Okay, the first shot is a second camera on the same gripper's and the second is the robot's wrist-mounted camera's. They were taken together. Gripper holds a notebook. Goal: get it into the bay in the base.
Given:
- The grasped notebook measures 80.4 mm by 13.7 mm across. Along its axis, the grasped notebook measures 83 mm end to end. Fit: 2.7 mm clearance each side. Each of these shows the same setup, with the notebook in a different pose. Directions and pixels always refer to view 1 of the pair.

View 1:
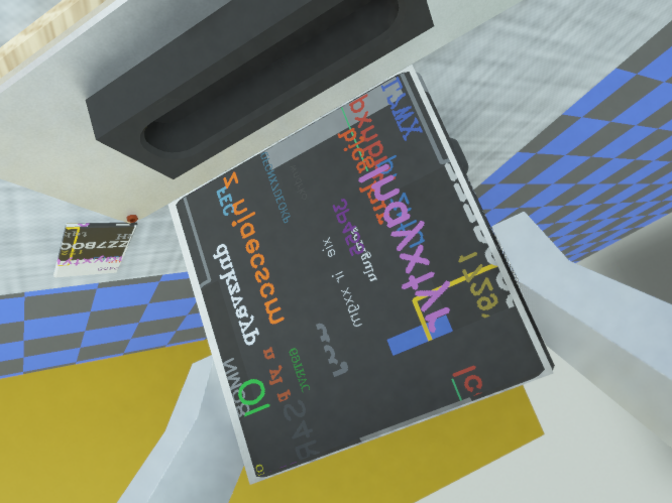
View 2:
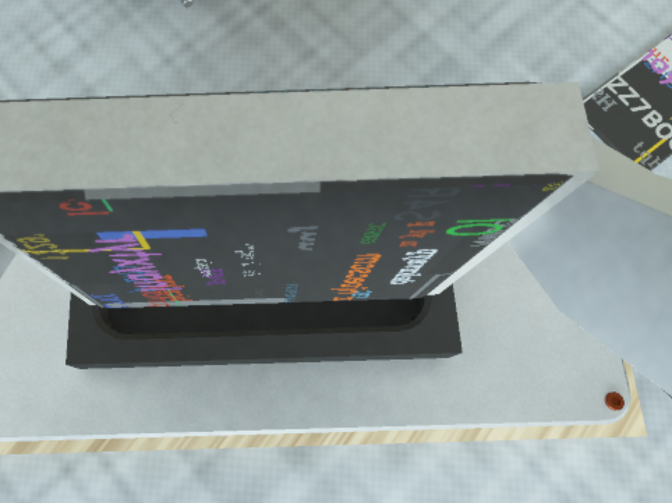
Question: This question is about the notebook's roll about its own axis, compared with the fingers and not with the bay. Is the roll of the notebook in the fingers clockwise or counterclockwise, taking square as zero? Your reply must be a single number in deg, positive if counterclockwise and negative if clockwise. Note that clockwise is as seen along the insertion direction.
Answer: 0
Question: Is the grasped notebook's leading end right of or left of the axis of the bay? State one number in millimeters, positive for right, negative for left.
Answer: 0.0
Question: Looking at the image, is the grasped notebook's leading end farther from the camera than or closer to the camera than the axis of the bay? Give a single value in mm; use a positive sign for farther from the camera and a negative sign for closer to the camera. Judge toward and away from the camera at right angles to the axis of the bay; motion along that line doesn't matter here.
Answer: 0.0
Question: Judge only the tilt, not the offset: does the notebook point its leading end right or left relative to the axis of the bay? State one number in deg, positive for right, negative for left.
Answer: 0
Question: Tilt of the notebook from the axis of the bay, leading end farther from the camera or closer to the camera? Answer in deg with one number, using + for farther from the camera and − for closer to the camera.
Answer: 0
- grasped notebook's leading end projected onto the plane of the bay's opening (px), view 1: (267, 82)

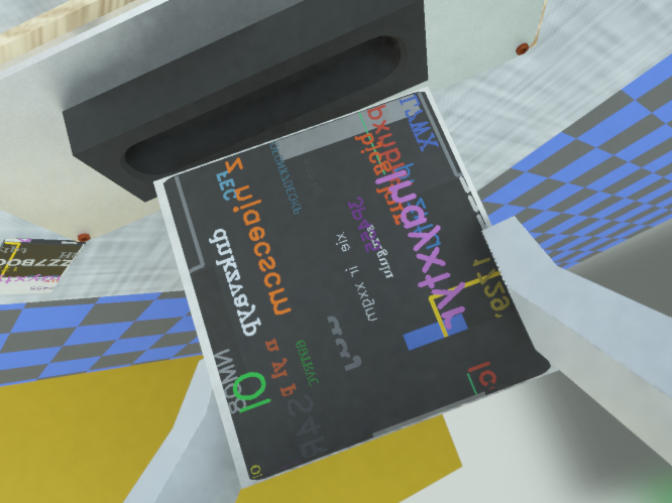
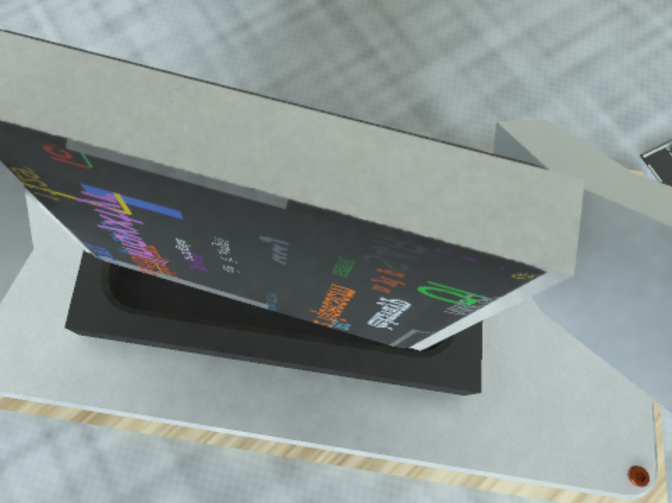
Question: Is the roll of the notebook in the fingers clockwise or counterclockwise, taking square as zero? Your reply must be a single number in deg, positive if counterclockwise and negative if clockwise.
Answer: -18
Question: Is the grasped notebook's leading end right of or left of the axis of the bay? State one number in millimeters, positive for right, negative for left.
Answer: 6.0
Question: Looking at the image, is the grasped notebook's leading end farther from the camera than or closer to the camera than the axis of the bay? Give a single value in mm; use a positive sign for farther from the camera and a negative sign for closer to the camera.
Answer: -0.6
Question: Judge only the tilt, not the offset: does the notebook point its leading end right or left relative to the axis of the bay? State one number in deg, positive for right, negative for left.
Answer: 0
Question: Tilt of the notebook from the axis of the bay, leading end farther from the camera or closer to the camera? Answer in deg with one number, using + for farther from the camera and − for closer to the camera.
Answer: 0
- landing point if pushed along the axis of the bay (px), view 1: (283, 107)

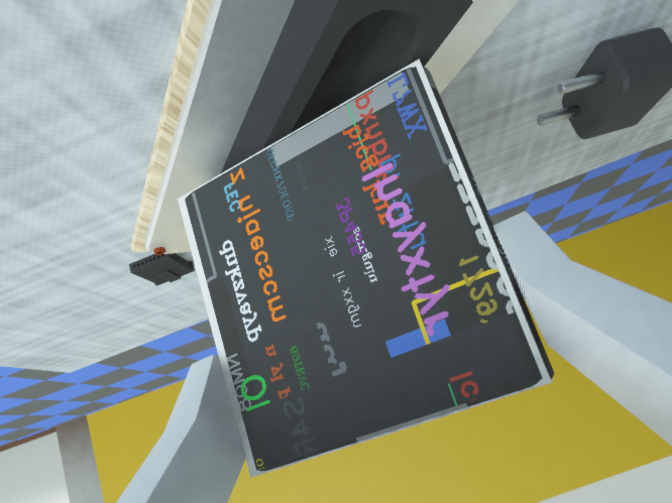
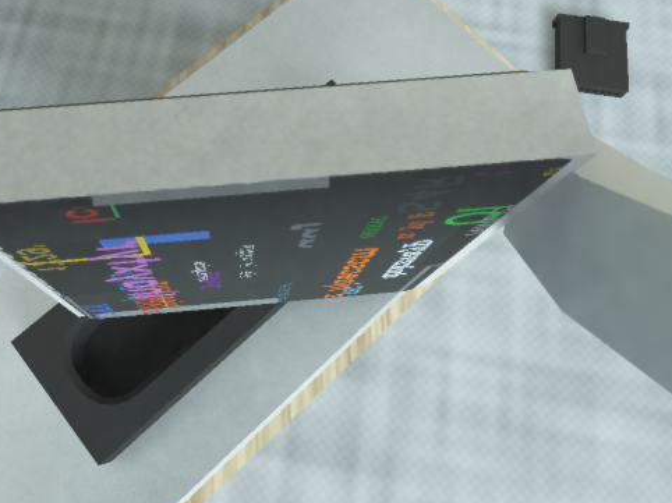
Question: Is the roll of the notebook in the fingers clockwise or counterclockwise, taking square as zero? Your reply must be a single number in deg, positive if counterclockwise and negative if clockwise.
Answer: 4
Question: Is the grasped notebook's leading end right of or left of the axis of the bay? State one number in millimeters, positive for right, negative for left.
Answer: -6.6
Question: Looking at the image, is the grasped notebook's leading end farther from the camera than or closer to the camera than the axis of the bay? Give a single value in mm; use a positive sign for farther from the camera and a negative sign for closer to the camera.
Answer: -4.4
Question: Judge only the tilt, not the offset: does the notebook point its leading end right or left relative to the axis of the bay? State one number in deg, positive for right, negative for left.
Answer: 1
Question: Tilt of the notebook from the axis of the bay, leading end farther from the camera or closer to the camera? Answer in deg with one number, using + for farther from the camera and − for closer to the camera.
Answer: -1
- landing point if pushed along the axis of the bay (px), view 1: (297, 138)

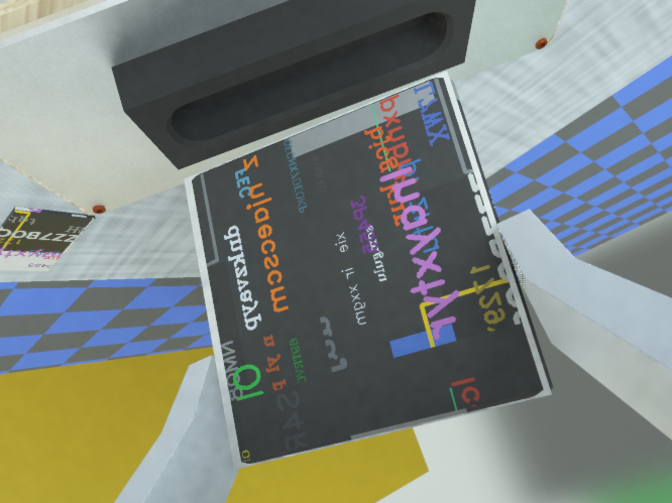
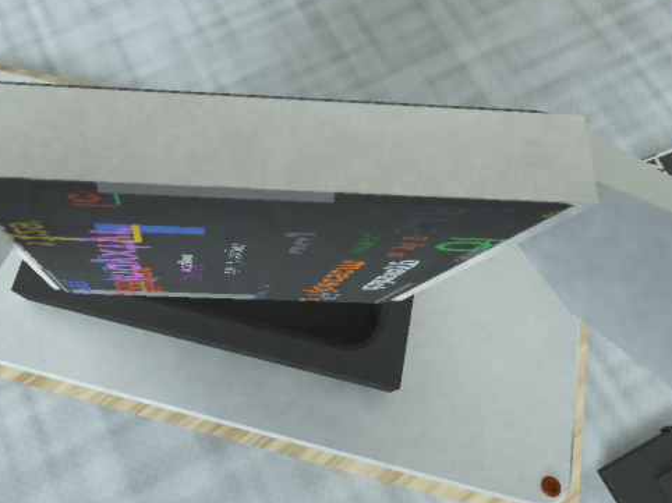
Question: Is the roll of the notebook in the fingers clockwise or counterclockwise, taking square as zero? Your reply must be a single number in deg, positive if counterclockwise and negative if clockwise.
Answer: -3
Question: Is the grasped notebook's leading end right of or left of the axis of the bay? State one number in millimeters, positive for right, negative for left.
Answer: -4.6
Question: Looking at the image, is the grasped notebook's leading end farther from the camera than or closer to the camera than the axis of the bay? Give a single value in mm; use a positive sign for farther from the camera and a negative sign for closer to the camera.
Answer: -2.3
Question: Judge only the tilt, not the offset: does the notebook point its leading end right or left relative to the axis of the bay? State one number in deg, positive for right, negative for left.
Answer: 6
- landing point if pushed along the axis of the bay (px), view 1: (296, 85)

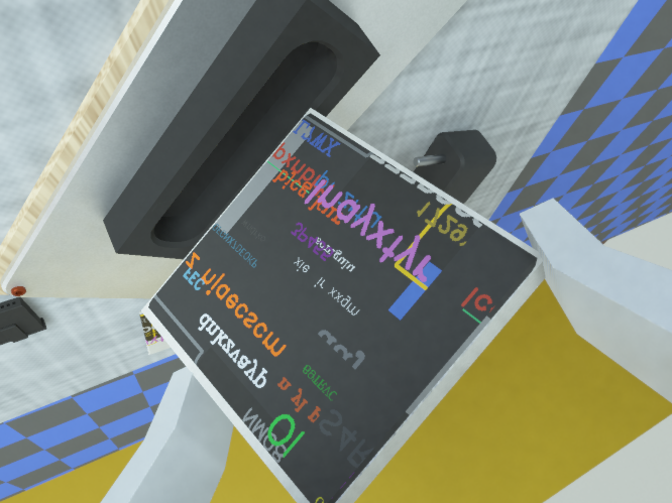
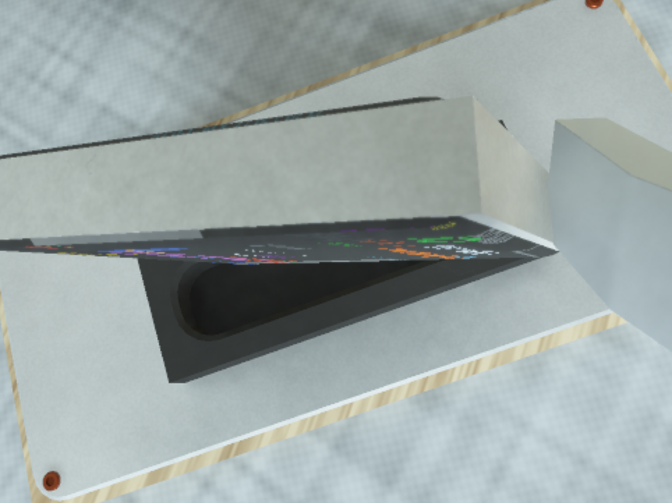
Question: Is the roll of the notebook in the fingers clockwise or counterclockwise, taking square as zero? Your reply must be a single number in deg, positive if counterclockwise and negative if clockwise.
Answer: -2
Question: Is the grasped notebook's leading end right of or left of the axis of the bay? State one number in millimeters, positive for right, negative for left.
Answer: -9.0
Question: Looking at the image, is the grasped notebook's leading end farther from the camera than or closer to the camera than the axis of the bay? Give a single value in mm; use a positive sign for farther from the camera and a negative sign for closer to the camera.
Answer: 4.1
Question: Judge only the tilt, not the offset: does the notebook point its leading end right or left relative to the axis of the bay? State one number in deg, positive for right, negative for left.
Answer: -16
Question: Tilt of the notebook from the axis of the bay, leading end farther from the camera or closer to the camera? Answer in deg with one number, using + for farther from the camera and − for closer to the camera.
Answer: 12
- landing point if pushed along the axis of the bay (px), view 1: (218, 179)

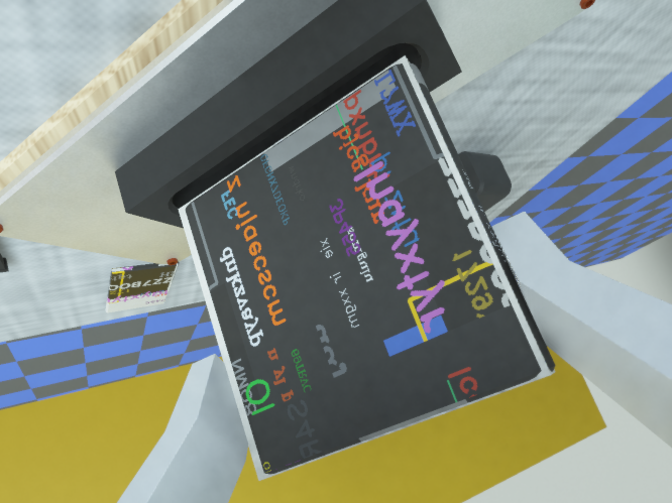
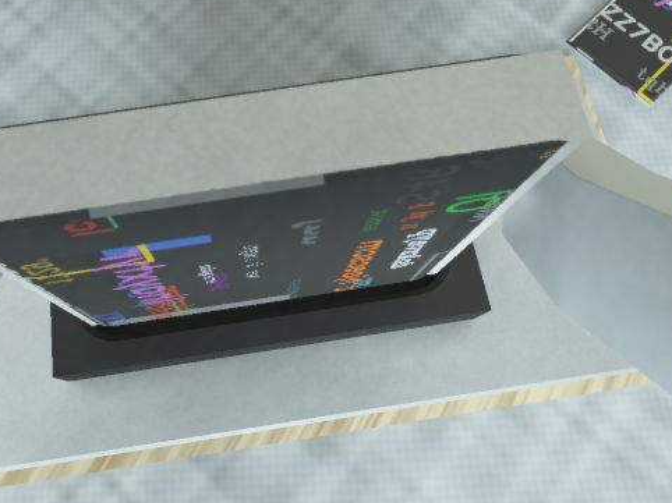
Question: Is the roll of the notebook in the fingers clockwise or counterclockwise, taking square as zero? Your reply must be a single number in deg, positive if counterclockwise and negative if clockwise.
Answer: 7
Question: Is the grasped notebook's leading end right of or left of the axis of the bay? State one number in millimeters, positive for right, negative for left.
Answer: 0.4
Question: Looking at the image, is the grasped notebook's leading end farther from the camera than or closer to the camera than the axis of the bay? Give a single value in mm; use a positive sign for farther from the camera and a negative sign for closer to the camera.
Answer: -1.6
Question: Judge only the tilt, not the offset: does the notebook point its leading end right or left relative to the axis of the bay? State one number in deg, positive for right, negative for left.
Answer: 0
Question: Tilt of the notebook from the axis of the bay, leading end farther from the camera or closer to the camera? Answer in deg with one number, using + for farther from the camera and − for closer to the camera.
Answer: 0
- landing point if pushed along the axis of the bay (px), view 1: (290, 140)
